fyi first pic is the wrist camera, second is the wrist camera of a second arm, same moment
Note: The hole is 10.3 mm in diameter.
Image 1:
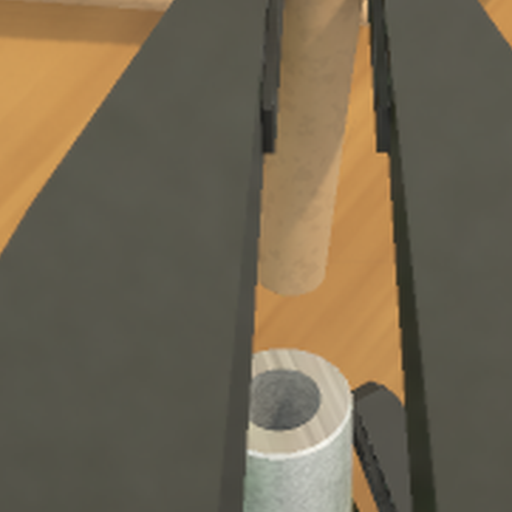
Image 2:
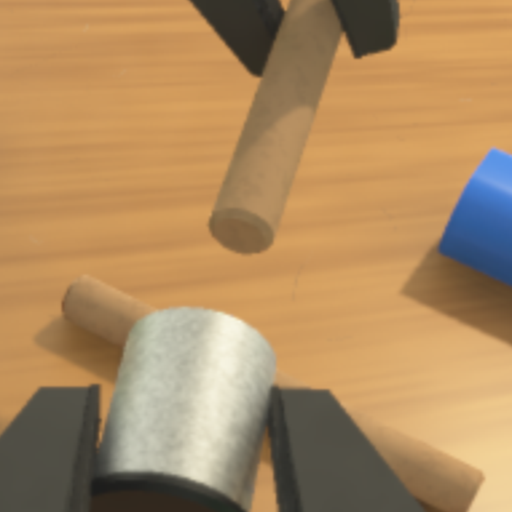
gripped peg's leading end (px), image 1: [287, 276]
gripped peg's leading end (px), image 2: [239, 236]
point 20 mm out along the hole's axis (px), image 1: [277, 274]
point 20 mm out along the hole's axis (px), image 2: [229, 229]
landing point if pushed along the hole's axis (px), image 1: [290, 394]
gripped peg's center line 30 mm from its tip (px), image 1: [314, 63]
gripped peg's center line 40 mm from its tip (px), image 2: [312, 28]
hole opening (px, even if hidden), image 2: [202, 353]
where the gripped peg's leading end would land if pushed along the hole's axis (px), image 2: [213, 355]
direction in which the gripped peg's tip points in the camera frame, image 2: [-0.28, 0.83, -0.49]

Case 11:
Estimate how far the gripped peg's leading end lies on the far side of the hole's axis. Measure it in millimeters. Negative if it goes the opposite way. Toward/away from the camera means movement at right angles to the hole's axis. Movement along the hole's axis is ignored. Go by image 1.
0.7

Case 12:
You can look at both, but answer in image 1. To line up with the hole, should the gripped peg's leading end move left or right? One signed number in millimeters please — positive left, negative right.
1.3

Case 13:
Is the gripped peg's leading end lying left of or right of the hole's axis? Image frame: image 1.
right
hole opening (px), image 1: [280, 398]

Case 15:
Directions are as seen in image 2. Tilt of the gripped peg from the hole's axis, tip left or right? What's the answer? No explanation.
left

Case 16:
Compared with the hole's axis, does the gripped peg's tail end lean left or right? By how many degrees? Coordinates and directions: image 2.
right, 6 degrees
